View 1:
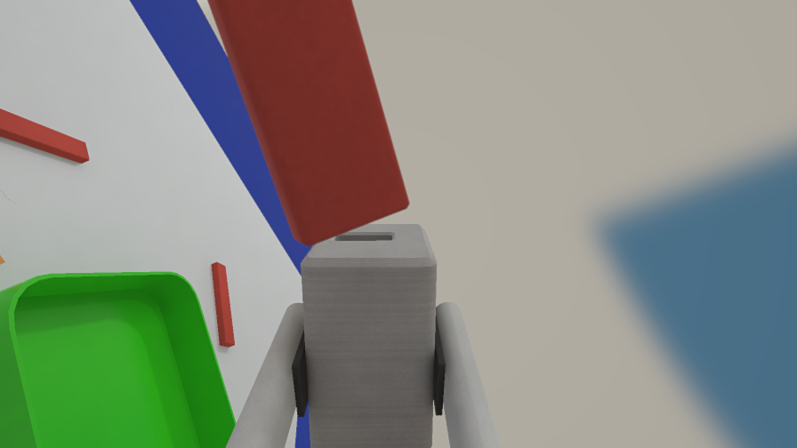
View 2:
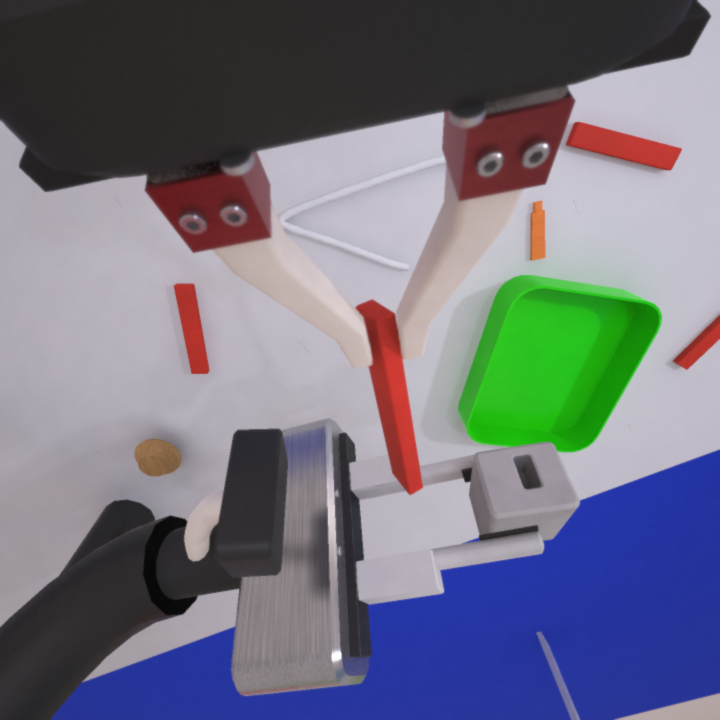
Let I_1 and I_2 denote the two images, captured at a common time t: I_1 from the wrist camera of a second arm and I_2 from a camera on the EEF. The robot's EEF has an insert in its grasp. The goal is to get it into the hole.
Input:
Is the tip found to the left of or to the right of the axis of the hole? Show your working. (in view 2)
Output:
Tip at [407, 480], hole at [527, 470]
Gap along the axis ≈ 18.5 mm
Pushed straight in, it lands at [409, 493]
Its miss has a component of 114.1 px to the left
Scale that way ≈ 1.94 px/mm
Offset = 114.1 / 1.94 = 58.8 mm
=> Left
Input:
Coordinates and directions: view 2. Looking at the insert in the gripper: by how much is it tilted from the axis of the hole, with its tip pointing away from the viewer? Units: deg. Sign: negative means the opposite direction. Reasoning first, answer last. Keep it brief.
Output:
Tip at [407, 480]
50 mm back along its center line: [393, 407]
If it were straight, that would be at [398, 433]
The difference has a component of 26.9 px away from the viewer
At about 2.09 px/mm, that's 26.9 / 2.09 = 12.9 mm
Its back end leans asin(12.9 / 50) = 15° that way, so its tip points toward the viewer
=> -15
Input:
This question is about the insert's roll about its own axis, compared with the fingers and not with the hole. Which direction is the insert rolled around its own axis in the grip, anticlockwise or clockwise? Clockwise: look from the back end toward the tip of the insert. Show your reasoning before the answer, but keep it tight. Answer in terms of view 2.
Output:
Across its tip, its midline runs from [401, 483] to [413, 477]
Square in the fingers, that would run from [400, 481] to [414, 479]
So it's rolled about 25° anticlockwise
=> Anticlockwise
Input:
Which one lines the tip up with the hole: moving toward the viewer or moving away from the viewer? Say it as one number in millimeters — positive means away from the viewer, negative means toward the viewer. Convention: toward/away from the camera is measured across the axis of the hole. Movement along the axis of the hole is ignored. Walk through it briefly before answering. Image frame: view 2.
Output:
View 2: tip at [407, 480], hole at [527, 470]
View 1: tip at [353, 224], hole at [363, 236]
Let g be the gap along the axis, d the offset away from view 2's camera, and s the offset to the right in view 2
s ≈ -59.0 mm
In view 2 it looks -29.5 mm out along the axis: 0.44 g + 0.86 d + 0.26 s = -29.5
In view 1 it looks 1.9 mm out along the axis: 0.97 g + 0.11 d + 0.23 s = 1.9
Solving: g = 18.9 mm, d = -26.1 mm
=> 26.1
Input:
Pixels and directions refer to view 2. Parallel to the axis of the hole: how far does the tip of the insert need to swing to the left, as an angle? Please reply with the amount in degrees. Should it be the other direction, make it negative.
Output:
6
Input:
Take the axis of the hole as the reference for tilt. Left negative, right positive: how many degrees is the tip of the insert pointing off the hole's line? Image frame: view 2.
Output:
6°
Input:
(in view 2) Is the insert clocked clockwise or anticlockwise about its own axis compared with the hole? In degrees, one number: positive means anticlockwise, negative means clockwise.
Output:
25
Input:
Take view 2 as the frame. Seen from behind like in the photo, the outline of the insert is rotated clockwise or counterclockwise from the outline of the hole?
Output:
counterclockwise
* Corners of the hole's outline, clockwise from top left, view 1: [336, 232], [392, 232], [392, 239], [332, 239]
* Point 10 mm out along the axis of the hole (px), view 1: [362, 205]
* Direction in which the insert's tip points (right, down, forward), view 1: [0.28, 0.93, 0.22]
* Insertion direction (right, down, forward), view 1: [0.00, 0.98, 0.22]
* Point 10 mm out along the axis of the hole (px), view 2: [530, 462]
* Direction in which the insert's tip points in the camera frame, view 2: [0.19, 0.81, 0.55]
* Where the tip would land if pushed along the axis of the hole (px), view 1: [355, 333]
